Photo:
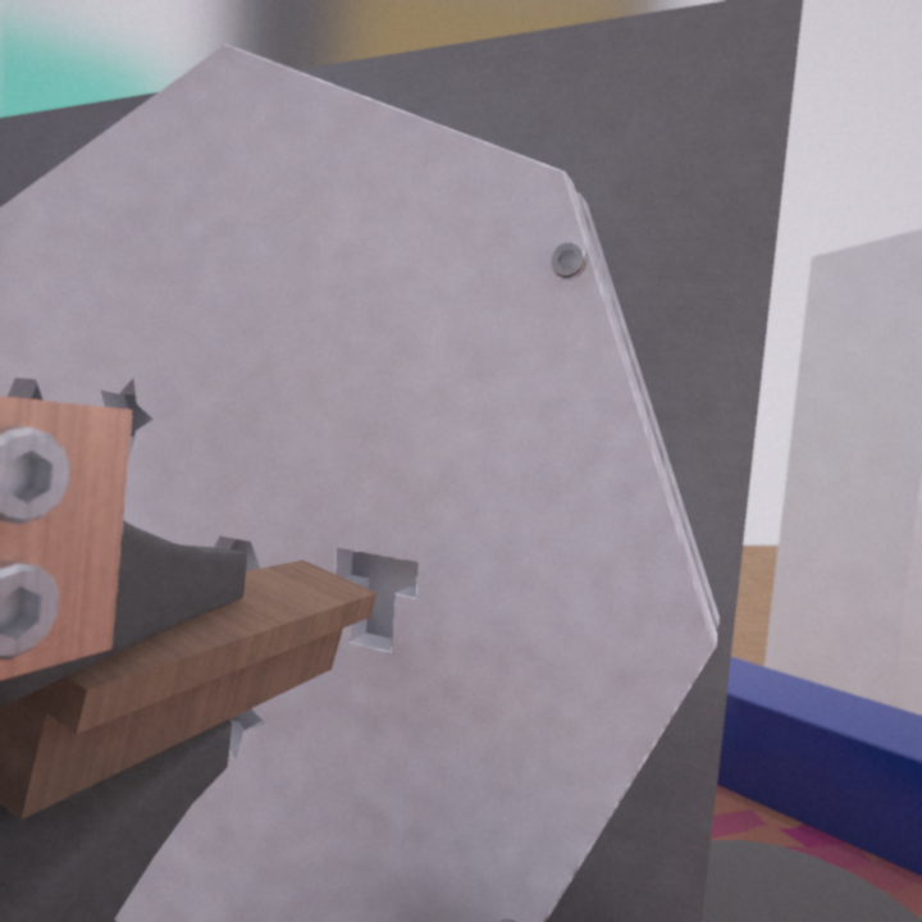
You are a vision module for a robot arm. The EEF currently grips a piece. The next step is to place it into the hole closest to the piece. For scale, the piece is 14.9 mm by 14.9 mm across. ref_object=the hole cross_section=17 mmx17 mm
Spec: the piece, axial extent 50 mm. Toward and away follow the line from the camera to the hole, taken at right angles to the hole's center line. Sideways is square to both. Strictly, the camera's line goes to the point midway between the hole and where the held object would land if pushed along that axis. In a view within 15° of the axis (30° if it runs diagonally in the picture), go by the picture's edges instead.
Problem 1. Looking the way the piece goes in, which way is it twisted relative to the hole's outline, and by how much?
Clockwise, 11°

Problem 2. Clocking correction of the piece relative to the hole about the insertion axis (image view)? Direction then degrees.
CCW 11 deg

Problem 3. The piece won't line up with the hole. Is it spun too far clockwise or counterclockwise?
It's spun 11° too far clockwise.

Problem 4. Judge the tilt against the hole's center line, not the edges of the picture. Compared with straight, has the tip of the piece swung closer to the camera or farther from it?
farther

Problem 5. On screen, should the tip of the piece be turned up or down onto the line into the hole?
up
